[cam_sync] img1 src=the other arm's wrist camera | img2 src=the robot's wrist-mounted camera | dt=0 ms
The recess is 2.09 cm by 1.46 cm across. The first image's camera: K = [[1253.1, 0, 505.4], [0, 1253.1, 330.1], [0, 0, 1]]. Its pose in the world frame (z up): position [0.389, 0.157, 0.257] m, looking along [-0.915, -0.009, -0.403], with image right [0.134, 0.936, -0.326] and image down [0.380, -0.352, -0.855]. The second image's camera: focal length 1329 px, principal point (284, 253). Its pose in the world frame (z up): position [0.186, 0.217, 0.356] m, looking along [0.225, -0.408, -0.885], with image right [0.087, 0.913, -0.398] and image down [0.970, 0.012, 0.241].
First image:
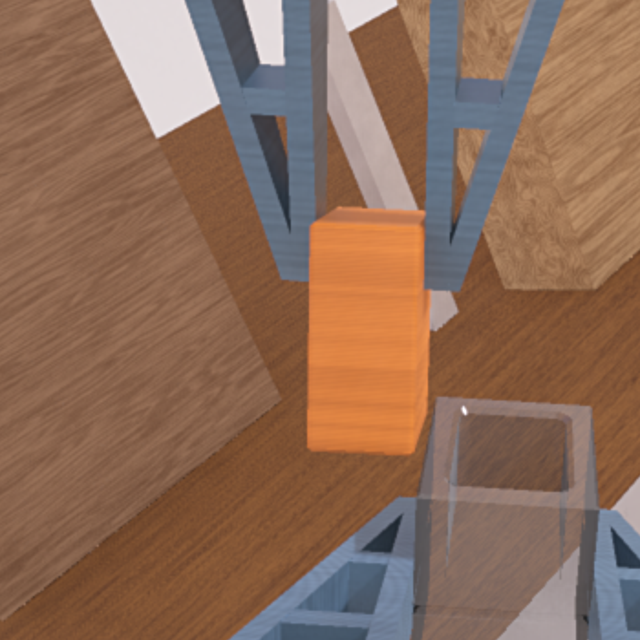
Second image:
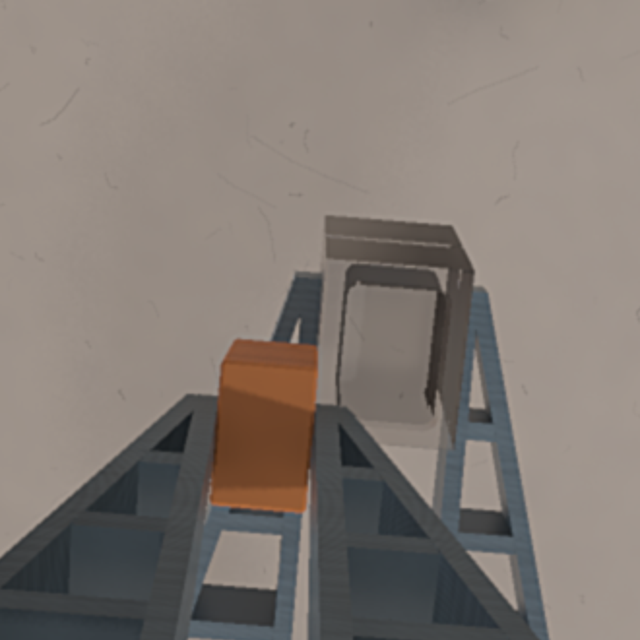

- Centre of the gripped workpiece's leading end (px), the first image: (370, 432)
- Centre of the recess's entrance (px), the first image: (511, 446)
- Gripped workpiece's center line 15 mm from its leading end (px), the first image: (372, 312)
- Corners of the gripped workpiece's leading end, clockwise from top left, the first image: (334, 411), (423, 415), (409, 456), (310, 451)
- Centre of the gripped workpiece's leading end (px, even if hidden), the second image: (270, 404)
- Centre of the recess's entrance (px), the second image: (391, 357)
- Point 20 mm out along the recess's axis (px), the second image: (399, 402)
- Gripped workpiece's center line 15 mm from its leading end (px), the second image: (266, 421)
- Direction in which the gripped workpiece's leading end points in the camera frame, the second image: [0.02, -0.04, 1.00]
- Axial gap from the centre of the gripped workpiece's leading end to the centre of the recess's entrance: 4.5 mm
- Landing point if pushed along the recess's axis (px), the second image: (271, 394)
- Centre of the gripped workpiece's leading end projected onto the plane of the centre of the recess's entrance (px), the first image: (369, 465)
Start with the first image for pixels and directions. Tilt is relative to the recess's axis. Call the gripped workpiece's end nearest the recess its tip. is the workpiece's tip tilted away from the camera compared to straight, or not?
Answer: no
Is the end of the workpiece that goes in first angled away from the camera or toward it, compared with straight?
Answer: toward
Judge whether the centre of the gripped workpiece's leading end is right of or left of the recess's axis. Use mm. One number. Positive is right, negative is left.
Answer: -17.7
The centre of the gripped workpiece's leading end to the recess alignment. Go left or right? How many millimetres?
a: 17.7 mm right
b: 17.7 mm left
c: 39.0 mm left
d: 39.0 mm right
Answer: a
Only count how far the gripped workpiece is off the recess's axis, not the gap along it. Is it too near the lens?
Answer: Yes
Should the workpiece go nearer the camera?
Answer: No
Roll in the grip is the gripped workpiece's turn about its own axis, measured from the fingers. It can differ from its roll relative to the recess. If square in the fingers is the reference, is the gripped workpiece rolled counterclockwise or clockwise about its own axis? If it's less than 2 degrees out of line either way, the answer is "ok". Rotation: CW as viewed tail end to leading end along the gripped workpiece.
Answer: ok
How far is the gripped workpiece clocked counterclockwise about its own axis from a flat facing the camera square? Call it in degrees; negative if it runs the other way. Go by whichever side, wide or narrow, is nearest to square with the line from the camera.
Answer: -7
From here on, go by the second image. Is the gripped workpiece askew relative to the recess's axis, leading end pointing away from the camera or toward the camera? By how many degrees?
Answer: Away, 11 degrees
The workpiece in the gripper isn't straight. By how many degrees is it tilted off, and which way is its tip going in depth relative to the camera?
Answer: 11°, tip away from the camera
